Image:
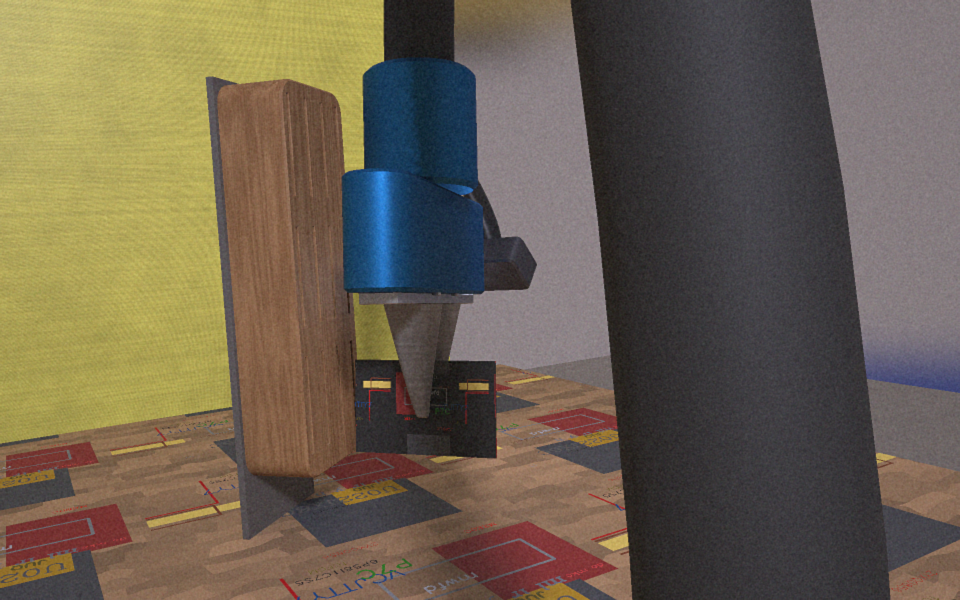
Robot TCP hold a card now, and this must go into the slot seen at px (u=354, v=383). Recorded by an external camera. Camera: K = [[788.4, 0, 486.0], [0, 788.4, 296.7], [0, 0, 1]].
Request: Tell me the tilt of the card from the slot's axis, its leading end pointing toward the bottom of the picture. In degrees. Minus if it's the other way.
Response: -1
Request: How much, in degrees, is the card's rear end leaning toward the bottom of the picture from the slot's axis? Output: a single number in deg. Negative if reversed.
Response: 1
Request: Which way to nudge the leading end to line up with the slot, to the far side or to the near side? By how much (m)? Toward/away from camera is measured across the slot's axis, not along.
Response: Far side, 0.0370 m
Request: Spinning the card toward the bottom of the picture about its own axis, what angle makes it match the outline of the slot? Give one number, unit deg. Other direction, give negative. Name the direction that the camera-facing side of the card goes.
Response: 6
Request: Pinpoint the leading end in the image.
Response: (355, 405)
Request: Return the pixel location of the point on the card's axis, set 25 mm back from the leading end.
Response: (395, 406)
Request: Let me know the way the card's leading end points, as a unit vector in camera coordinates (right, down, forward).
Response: [-0.96, 0.01, 0.29]
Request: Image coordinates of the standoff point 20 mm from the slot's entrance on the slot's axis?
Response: (383, 383)
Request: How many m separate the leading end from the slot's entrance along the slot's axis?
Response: 0.0185 m
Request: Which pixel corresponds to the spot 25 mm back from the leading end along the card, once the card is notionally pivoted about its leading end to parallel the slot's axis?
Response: (395, 406)
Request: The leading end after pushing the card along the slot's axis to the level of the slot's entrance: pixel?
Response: (326, 405)
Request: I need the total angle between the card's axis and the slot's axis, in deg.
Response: 2 degrees
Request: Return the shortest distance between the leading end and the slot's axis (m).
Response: 0.0393 m
